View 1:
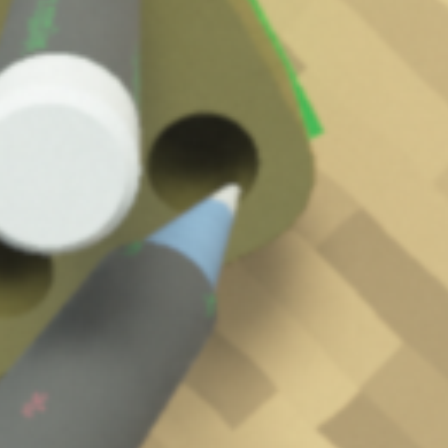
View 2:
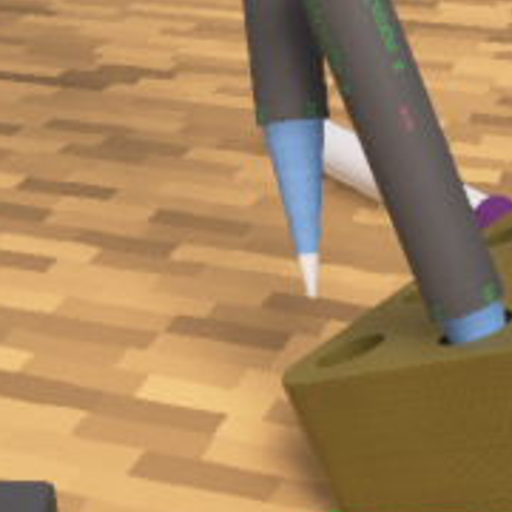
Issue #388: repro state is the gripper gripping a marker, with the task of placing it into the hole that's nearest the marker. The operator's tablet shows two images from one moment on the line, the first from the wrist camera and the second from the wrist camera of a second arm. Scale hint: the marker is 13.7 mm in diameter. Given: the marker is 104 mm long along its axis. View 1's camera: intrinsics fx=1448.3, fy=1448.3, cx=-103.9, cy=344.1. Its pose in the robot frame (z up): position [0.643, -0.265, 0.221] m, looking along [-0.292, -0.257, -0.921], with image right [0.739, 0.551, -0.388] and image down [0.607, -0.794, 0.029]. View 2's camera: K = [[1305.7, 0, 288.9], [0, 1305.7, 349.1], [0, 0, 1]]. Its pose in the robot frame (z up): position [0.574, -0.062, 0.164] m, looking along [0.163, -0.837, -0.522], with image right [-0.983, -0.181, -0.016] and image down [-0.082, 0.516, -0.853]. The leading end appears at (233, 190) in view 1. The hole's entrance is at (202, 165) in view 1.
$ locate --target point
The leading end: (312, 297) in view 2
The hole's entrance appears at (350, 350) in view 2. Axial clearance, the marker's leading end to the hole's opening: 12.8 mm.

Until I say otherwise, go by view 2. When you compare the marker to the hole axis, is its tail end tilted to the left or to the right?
right
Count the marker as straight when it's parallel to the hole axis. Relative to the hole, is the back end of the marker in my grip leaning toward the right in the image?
Yes
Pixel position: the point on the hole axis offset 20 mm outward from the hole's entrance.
(309, 255)
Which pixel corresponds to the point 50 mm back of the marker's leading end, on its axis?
(282, 26)
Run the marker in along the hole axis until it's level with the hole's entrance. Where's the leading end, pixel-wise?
(338, 358)
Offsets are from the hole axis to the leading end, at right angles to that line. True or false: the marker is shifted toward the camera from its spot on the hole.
True
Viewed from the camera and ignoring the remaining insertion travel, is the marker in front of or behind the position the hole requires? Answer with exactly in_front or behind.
in_front
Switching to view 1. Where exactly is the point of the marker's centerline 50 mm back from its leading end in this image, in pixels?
(95, 380)
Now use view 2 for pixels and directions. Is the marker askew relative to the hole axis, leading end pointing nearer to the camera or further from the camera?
nearer
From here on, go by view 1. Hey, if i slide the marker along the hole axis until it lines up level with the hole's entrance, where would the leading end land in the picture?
(227, 154)
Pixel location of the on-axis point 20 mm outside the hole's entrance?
(208, 223)
